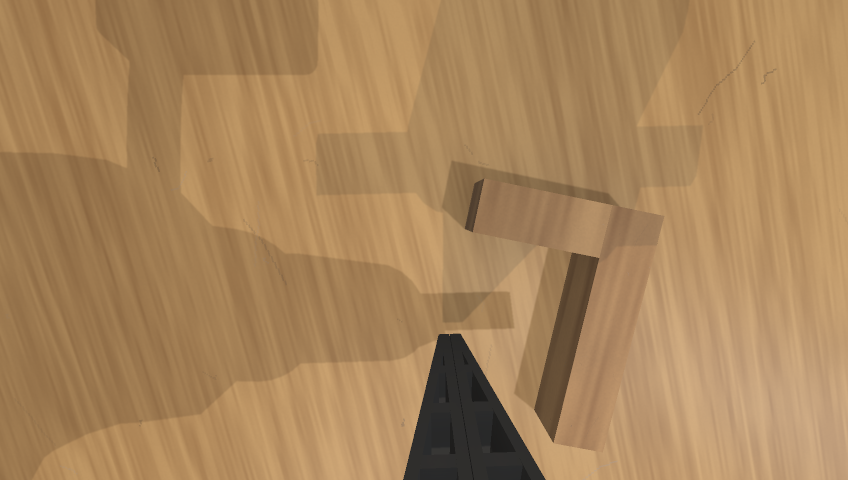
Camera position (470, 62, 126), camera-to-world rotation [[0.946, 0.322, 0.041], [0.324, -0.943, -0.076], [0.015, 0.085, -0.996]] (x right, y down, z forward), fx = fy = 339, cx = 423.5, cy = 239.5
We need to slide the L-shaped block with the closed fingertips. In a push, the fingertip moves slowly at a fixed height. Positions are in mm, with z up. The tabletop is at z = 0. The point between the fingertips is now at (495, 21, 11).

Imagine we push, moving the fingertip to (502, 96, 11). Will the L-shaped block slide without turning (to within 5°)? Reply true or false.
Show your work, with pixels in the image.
The push goes from (449, 345) to (541, 145).
In the image, it goes mostly up.
The center of mass is at (572, 288).
The push's line passes left of the center of mass.
Pushing up, left of the center of mass, turns it clockwise.
Answer: false
